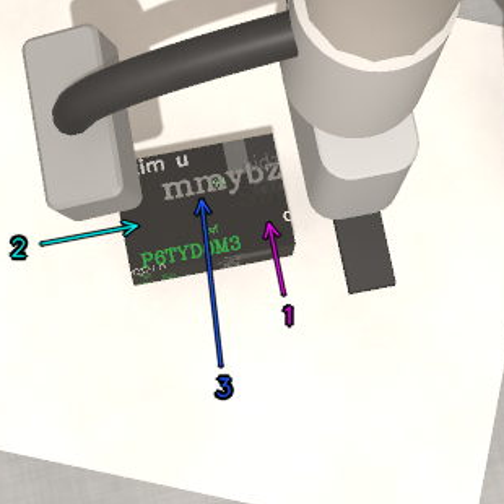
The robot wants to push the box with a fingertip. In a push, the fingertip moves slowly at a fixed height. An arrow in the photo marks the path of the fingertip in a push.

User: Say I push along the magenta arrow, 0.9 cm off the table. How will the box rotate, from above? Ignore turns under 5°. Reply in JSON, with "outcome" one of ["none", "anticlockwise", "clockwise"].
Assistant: {"outcome": "anticlockwise"}
